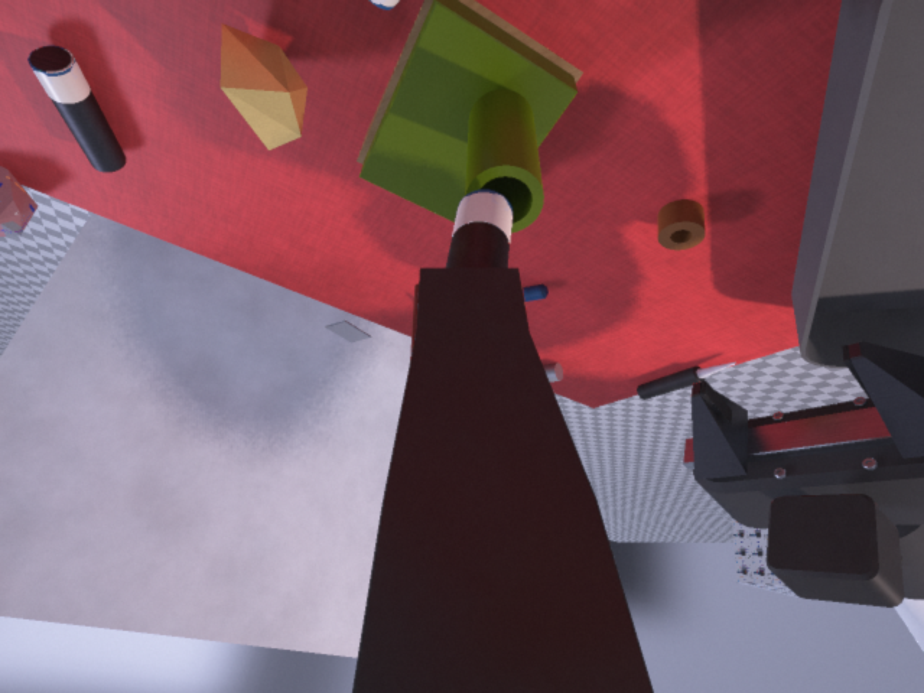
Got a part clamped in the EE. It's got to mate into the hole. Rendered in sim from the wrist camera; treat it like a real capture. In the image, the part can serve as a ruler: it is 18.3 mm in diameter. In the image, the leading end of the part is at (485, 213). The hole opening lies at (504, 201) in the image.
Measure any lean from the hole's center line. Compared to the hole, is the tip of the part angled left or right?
Right.
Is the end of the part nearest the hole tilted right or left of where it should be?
right
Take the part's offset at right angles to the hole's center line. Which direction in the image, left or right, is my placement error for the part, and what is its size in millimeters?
Left, 6.5 mm
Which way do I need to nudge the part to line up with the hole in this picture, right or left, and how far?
Right, 6.5 mm
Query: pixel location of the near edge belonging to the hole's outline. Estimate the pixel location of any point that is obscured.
(504, 176)
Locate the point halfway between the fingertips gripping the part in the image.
(467, 325)
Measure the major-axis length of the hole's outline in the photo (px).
56 px
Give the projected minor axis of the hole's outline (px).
48 px
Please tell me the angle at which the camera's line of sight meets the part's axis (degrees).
35 degrees
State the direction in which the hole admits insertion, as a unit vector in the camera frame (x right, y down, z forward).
[0.03, -0.76, 0.65]
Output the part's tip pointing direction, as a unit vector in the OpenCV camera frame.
[0.12, -0.76, 0.64]
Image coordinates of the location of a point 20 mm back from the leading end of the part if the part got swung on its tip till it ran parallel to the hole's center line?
(484, 251)
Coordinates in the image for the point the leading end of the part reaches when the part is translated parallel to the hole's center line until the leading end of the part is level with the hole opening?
(485, 202)
